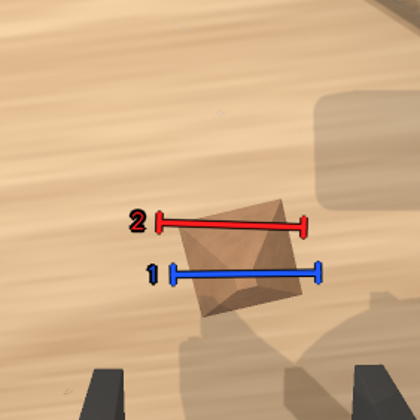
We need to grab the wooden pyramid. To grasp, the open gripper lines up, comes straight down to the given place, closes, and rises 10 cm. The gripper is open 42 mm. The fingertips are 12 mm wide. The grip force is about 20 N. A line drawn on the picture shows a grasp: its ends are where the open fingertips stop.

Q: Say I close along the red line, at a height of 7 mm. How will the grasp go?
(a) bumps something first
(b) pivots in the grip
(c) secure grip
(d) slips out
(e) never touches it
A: d
